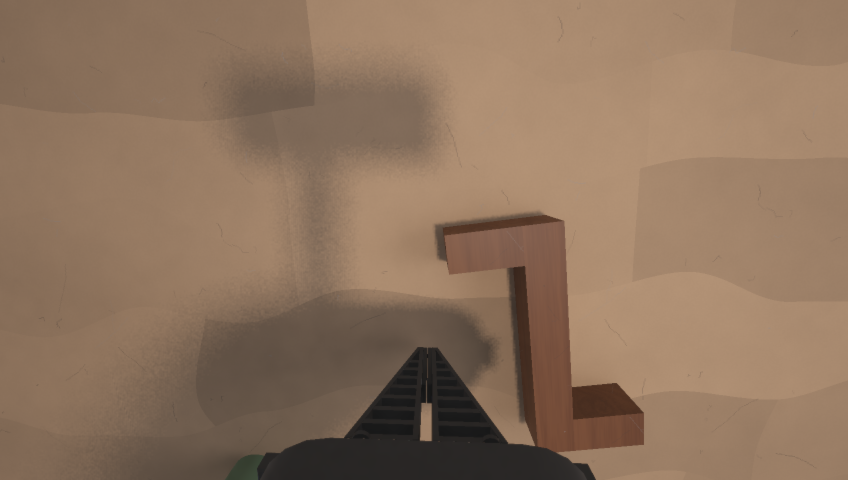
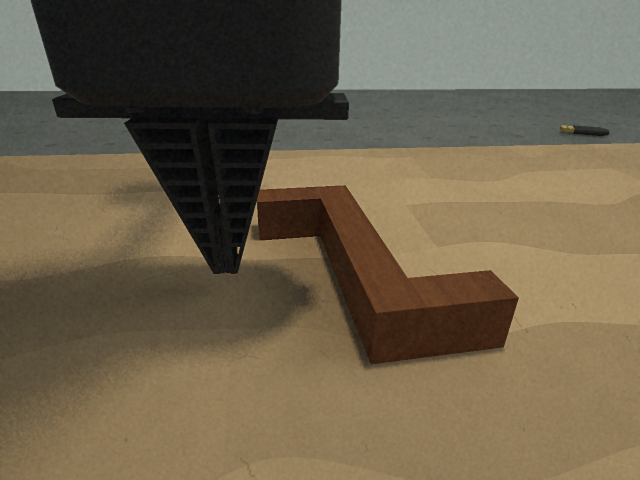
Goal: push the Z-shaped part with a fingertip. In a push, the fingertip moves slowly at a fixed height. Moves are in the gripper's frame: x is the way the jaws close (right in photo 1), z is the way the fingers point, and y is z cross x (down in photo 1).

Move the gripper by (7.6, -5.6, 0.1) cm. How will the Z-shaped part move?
It slides, and turns clockwise by about 30° (seen from above).
